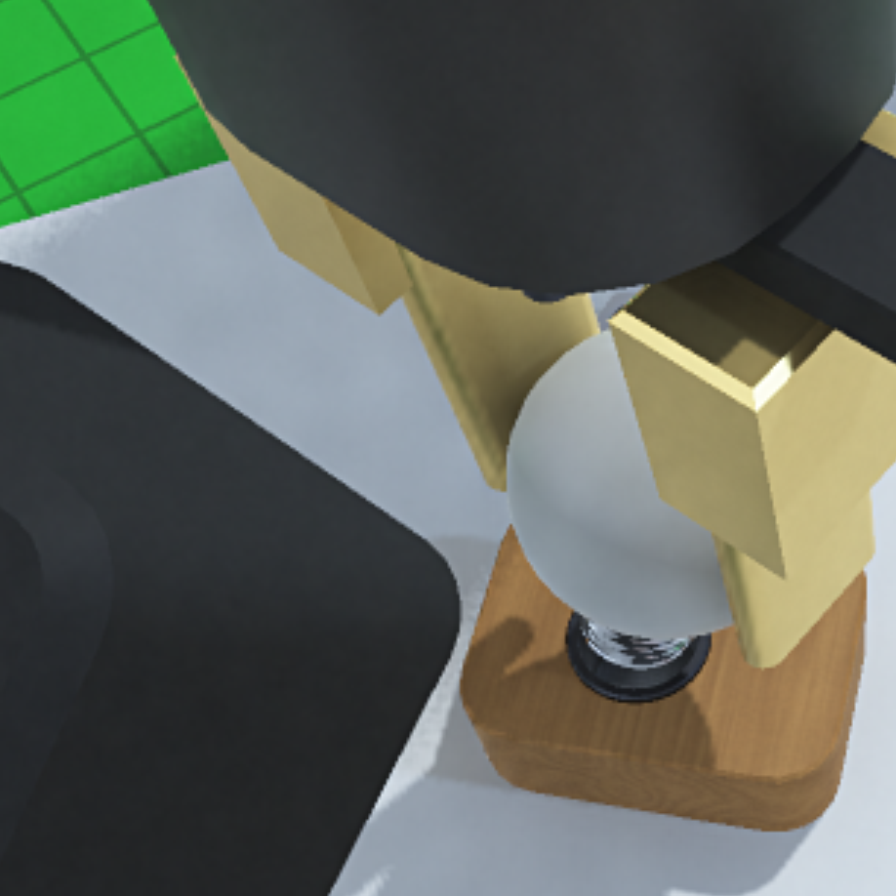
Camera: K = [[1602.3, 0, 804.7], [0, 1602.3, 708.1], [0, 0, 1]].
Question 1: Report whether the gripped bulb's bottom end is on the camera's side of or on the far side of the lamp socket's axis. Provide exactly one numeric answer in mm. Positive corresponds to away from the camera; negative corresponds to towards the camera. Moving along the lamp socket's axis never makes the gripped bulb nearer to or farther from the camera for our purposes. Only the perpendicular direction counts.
0.8

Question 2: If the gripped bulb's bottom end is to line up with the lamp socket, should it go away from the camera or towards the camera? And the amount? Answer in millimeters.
Towards, 0.8 mm

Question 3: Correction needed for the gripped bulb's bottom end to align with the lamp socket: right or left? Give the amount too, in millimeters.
Left, 0.4 mm

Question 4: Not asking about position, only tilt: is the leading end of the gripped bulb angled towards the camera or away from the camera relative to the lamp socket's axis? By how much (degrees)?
Away, 6 degrees

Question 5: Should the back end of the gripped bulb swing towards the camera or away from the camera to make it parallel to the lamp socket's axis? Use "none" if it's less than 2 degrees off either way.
Away

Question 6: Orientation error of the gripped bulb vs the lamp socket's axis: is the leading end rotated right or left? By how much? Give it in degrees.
Left, 10 degrees

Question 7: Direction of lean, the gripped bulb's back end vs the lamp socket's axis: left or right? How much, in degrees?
Right, 10 degrees
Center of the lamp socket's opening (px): [638, 633]
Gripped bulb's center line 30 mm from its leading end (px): [658, 517]
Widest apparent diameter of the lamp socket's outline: 124 px
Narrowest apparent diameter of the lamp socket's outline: 108 px
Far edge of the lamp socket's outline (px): [625, 581]
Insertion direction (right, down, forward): [0.02, 0.43, 0.90]
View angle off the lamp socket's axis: 29 degrees
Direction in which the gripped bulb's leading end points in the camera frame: [-0.18, 0.37, 0.91]
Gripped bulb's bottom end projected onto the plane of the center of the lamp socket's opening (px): [639, 628]
